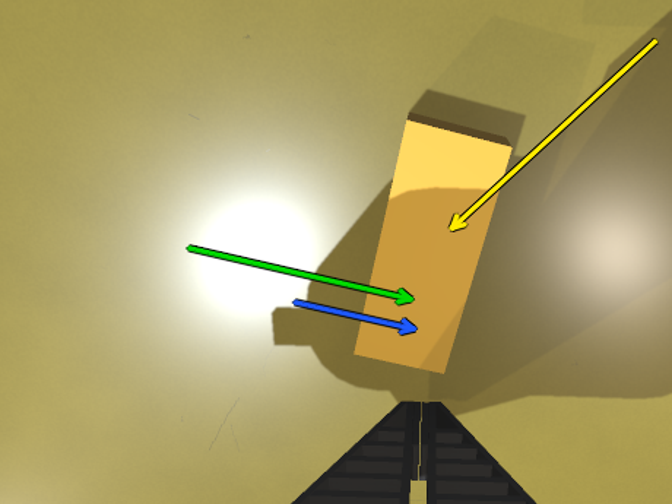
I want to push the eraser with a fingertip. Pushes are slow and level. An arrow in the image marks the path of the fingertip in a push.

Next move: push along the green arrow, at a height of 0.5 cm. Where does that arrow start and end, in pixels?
From [189, 248] to [410, 299]

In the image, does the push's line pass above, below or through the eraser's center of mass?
Below it

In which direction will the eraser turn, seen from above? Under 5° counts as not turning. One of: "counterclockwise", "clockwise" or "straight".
counterclockwise
